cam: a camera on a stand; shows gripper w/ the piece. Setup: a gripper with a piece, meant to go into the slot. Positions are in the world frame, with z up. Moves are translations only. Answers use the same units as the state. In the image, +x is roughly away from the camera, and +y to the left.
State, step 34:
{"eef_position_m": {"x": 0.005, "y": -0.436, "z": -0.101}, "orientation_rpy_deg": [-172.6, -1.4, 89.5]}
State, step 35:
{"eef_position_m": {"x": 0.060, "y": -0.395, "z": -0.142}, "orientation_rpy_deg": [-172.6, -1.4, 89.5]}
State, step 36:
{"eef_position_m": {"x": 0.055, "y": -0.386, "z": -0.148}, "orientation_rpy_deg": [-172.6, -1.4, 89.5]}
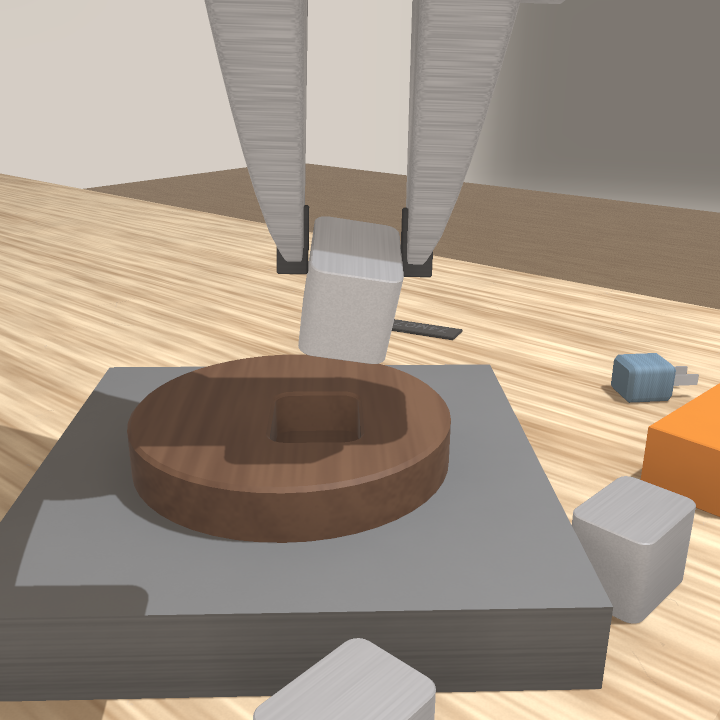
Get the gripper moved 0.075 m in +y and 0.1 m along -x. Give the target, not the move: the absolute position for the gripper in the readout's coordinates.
{"x": -0.045, "y": -0.311, "z": -0.148}
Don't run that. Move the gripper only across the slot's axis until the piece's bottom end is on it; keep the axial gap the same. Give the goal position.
{"x": 0.070, "y": -0.376, "z": -0.148}
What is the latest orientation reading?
[-172.6, -1.4, 89.5]
